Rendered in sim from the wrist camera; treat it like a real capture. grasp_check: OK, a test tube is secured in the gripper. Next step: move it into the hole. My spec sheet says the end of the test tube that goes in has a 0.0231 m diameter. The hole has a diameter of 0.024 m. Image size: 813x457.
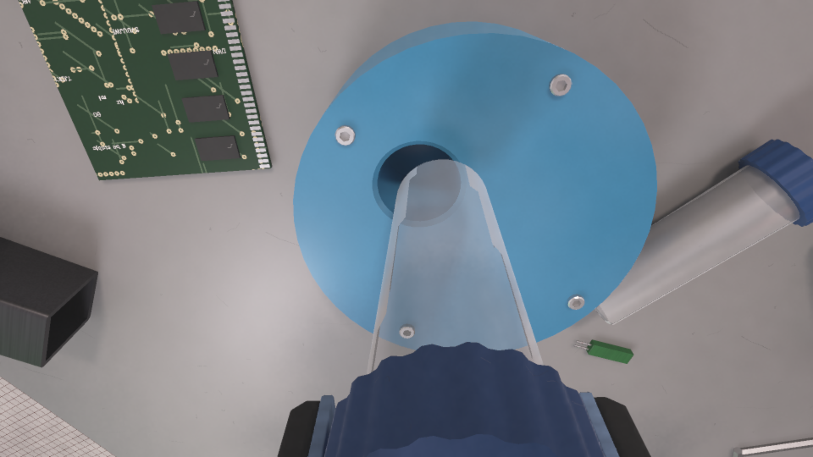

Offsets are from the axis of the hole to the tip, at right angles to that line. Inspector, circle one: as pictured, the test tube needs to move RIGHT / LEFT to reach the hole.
Left

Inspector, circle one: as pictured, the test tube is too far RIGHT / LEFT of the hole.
Right

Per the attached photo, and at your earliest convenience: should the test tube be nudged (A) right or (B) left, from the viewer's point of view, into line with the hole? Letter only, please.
B

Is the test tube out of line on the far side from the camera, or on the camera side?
On the camera side, 2 mm.

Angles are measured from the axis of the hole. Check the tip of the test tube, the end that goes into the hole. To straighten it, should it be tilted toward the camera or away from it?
Toward the camera

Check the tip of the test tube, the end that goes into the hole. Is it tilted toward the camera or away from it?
Away from it

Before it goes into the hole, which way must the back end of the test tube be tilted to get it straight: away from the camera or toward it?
The back end must be tilted 3° away from the camera.
